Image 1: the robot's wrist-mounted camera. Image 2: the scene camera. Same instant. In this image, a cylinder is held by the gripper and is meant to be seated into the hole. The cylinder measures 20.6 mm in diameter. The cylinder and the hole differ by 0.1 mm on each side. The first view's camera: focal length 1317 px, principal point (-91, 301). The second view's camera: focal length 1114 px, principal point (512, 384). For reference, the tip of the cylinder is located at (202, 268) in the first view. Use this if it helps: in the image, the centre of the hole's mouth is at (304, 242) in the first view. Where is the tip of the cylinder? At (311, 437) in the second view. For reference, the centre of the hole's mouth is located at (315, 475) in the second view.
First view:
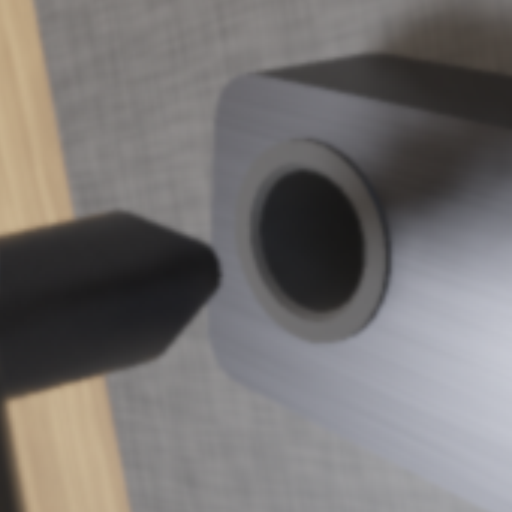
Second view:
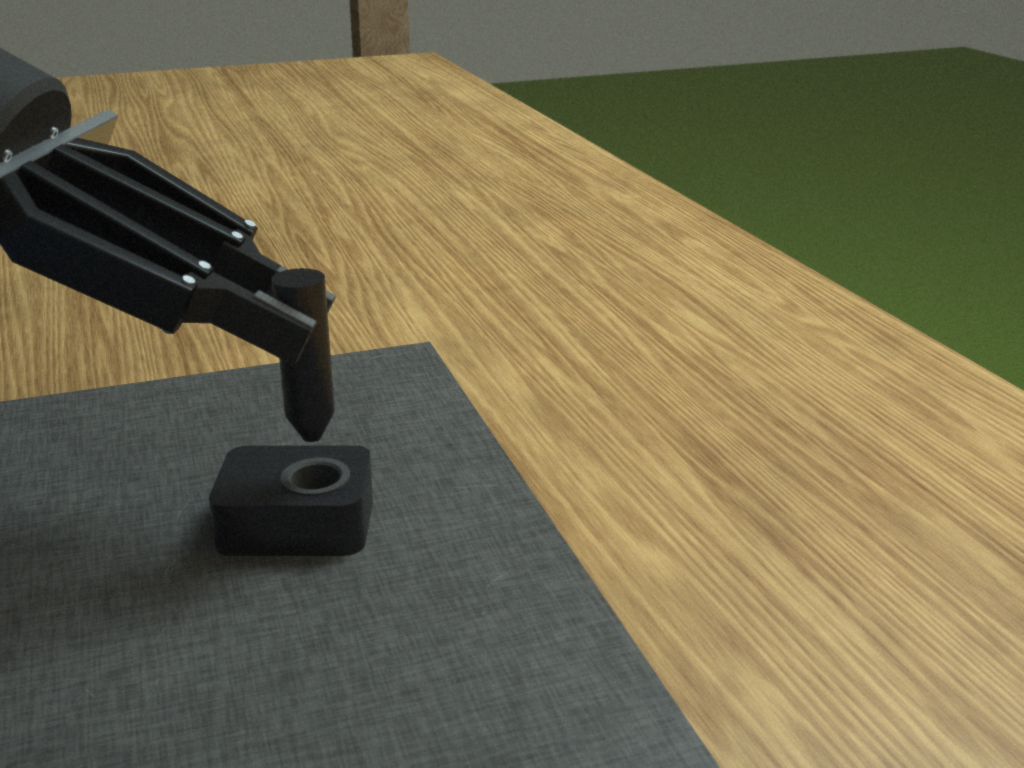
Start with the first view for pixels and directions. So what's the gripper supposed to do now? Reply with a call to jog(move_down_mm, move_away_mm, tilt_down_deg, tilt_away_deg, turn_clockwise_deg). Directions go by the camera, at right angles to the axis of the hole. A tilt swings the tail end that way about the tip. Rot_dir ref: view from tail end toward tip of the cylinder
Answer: jog(0.0, 0.0, 0, 0, 0)
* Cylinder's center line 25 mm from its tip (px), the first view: (49, 306)
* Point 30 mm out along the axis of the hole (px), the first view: (134, 285)
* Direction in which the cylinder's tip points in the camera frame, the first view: [0.88, -0.21, 0.43]
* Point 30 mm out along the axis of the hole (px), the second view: (309, 413)
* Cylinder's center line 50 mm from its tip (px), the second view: (302, 329)
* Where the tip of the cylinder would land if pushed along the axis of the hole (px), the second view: (315, 475)
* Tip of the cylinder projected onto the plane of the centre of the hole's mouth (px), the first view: (304, 242)

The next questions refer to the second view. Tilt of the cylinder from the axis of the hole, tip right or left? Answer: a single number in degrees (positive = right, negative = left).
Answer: 0

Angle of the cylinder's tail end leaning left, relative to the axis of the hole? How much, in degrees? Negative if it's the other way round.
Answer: 0
